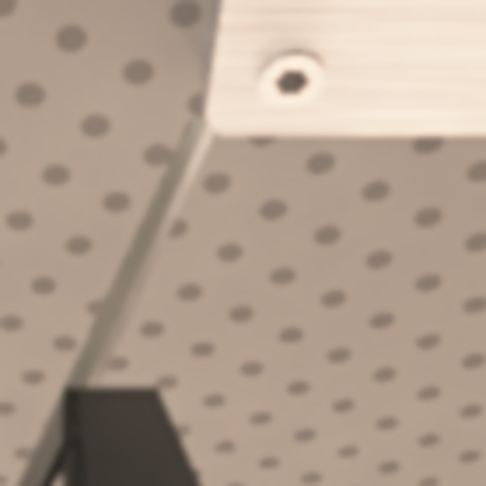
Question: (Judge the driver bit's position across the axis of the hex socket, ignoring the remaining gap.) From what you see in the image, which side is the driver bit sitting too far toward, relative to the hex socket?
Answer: The left
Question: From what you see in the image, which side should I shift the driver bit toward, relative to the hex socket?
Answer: The right
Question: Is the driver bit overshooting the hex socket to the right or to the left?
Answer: left
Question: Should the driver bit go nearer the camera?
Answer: No
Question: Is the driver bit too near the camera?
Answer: Yes
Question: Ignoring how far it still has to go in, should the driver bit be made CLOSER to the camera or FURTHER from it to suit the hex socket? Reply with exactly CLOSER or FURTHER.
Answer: FURTHER
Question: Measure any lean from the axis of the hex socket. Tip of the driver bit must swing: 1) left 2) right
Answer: 1
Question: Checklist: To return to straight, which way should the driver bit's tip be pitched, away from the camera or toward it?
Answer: The tip should be pitched 6° toward the camera.
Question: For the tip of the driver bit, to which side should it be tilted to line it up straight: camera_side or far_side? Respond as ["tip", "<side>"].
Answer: ["tip", "camera_side"]
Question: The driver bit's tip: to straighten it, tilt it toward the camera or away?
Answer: Toward, by 6°.
